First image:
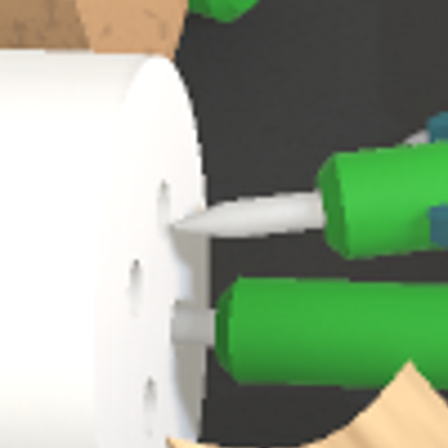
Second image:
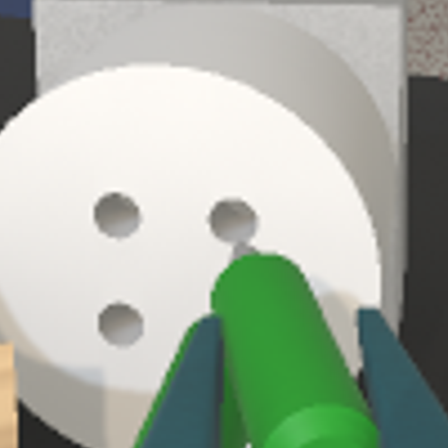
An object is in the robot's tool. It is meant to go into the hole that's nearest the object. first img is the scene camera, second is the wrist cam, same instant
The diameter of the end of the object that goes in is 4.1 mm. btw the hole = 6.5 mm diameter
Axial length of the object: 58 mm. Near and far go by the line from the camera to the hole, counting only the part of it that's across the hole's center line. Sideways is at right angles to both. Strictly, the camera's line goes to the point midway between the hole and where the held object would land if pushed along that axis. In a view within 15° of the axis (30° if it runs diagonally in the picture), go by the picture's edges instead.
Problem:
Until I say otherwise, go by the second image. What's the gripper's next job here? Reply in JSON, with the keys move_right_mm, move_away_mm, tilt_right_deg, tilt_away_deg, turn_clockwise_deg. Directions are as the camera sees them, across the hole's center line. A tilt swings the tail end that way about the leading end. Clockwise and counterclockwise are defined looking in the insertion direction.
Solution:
{"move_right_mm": -1.8, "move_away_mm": -2.1, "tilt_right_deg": -16, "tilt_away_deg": 7, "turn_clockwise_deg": 0}
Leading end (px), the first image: (171, 226)
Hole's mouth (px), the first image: (163, 210)
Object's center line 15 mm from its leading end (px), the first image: (308, 210)
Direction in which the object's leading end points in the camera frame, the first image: [-0.95, 0.14, -0.29]
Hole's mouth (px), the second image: (233, 221)
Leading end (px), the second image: (238, 242)
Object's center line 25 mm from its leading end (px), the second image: (269, 322)
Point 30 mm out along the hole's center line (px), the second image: (188, 316)
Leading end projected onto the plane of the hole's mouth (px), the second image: (239, 241)
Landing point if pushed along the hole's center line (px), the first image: (167, 226)

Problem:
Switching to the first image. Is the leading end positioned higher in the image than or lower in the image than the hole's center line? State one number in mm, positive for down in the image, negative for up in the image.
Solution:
2

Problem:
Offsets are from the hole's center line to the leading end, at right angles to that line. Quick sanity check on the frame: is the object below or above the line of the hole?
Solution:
Below

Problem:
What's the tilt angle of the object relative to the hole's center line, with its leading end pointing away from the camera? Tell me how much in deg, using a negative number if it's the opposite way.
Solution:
-14

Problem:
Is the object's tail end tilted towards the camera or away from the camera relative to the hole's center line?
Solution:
Away
